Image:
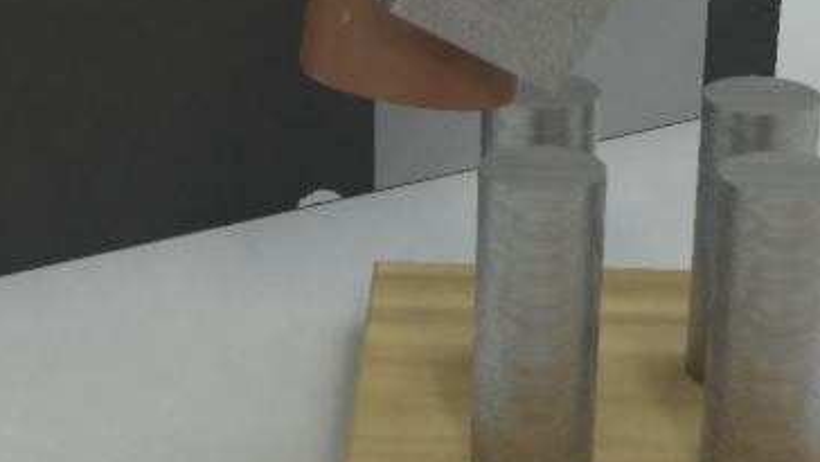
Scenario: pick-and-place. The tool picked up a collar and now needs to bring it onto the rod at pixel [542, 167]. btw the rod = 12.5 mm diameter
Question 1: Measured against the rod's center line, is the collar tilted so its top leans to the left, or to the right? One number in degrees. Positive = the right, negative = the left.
8
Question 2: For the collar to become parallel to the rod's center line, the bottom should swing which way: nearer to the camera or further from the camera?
further
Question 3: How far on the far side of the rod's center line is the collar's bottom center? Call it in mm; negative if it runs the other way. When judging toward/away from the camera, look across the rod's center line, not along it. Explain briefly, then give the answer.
Bottom at (408, 80), rod at (542, 167)
Gap along the axis ≈ 10.0 mm
Pushed straight on, it lands at (406, 180)
Its miss has a component of 15.7 px nearer to the camera
Scale that way ≈ 3.71 px/mm
Offset = 15.7 / 3.71 = 4.2 mm
Answer: -4.2
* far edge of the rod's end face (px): (541, 145)
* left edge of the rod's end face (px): (478, 166)
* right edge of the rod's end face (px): (607, 169)
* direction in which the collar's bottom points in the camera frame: [-0.15, 0.94, 0.31]
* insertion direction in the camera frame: [0.00, 0.92, 0.40]
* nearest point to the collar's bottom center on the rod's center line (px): (546, 69)
